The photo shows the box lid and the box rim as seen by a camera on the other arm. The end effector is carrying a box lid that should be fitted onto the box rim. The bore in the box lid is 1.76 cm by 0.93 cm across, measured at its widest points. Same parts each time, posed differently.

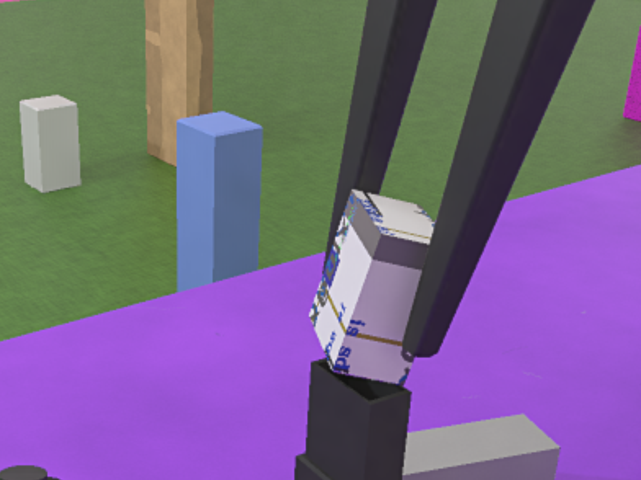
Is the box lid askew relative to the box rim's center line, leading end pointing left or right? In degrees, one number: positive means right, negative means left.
-14
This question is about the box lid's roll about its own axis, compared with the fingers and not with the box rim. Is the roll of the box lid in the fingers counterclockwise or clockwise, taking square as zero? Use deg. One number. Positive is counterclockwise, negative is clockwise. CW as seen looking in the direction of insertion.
-15
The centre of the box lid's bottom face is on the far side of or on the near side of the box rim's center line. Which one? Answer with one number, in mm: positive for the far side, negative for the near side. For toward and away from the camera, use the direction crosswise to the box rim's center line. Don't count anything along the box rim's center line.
2.6
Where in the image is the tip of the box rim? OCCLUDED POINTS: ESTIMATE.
(360, 376)
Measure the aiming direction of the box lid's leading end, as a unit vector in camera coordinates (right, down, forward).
[-0.25, 0.87, 0.42]

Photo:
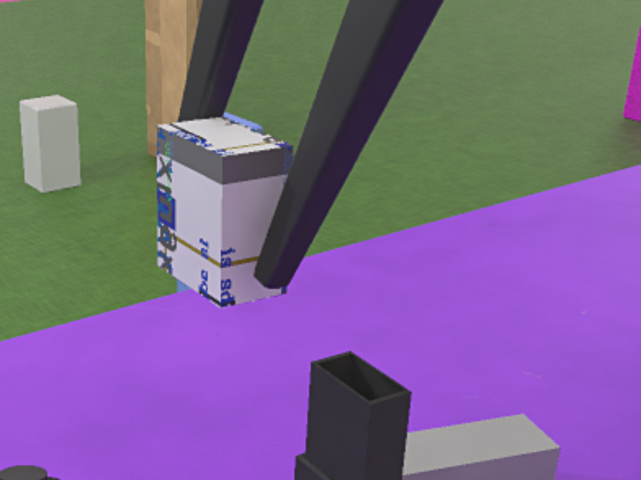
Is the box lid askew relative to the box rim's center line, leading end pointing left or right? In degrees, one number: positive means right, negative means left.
0
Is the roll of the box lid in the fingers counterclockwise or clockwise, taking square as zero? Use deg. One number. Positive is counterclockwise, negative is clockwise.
0
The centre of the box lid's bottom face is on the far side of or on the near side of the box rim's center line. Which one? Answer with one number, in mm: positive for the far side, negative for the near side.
0.9
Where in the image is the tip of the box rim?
(360, 376)
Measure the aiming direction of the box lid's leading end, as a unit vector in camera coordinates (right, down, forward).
[0.00, 0.90, 0.43]

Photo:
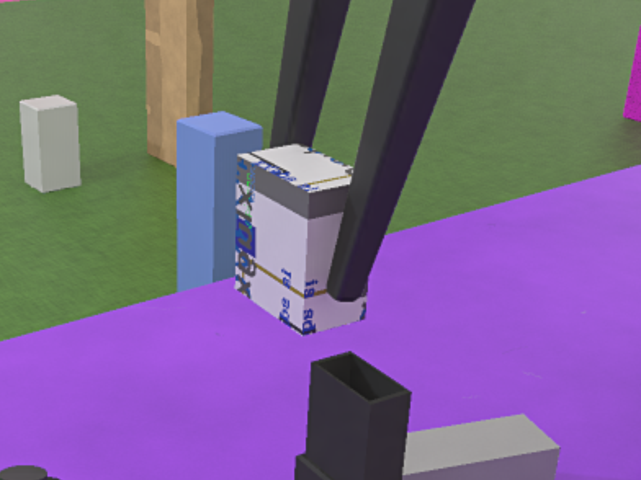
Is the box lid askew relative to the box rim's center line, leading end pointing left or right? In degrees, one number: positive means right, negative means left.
0
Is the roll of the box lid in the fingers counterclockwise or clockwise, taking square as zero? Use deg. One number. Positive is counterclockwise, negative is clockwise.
9
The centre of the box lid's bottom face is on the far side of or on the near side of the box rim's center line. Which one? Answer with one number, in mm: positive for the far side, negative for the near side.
3.6
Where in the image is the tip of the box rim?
(360, 376)
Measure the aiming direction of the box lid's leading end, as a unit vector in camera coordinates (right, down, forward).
[0.01, 0.88, 0.47]

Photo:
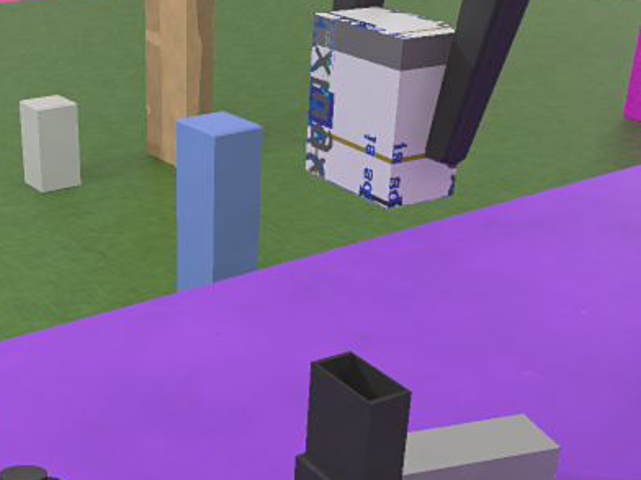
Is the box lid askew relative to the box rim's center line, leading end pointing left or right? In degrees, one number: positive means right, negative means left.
0
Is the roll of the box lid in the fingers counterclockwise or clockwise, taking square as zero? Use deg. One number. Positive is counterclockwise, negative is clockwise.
0
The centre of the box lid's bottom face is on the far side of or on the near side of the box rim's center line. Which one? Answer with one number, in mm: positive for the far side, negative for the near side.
0.0
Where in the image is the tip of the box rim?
(360, 376)
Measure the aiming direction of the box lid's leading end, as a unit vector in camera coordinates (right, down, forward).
[0.00, 0.89, 0.46]

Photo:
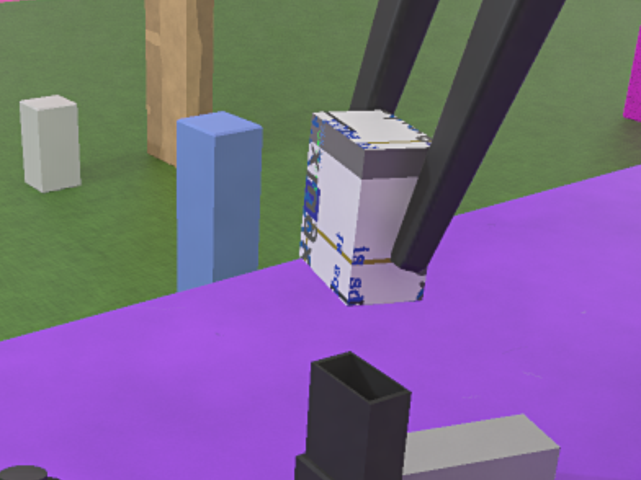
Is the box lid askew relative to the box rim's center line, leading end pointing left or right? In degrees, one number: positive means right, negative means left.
-2
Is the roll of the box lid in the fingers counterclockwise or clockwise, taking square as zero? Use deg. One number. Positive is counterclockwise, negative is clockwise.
0
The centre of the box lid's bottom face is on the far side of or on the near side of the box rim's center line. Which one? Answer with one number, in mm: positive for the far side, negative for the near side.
-2.0
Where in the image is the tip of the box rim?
(360, 376)
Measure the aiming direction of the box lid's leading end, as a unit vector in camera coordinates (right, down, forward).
[-0.04, 0.89, 0.45]

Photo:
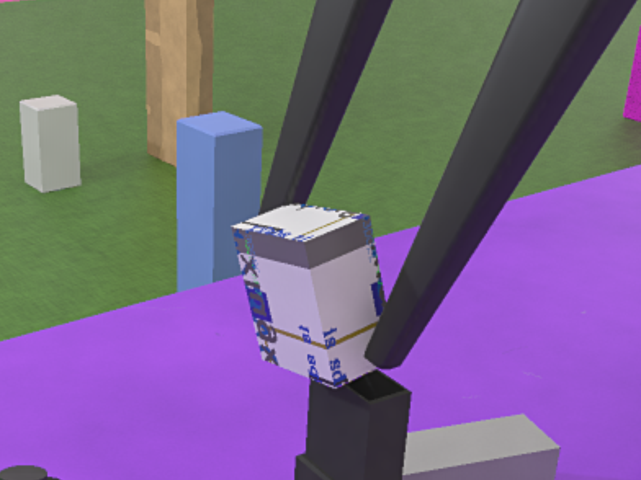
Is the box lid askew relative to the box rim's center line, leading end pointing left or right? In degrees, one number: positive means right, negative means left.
15
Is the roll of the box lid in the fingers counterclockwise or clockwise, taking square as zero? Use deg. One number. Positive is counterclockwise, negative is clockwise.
-1
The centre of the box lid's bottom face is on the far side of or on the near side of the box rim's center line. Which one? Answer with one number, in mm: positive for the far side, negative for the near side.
-3.6
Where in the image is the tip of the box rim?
(360, 376)
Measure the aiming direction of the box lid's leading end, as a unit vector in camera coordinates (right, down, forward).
[0.23, 0.91, 0.35]

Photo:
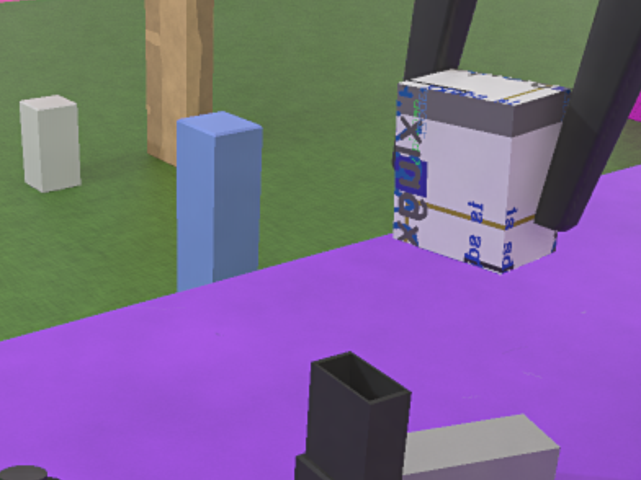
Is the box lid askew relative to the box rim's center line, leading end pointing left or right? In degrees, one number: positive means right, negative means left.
4
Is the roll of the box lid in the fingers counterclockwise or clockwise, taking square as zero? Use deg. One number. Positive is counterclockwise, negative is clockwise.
-1
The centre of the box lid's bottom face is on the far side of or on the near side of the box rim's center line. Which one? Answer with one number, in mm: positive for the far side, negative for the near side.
-4.1
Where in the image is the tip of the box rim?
(360, 376)
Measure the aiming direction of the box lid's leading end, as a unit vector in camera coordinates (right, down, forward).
[0.06, 0.90, 0.44]

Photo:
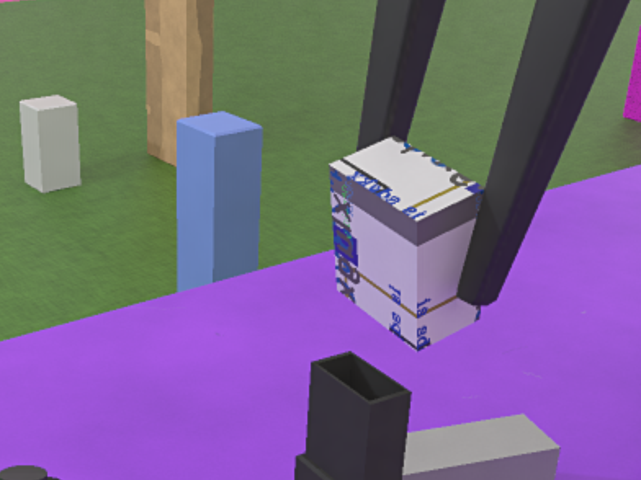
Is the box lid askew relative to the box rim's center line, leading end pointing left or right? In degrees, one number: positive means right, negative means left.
5
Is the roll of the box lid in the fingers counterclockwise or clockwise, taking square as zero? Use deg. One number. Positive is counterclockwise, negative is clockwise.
-1
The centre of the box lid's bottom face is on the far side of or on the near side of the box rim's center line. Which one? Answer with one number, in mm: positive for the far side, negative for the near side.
-0.5
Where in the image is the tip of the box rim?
(360, 376)
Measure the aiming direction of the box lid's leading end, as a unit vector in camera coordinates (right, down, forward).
[0.14, 0.76, 0.63]
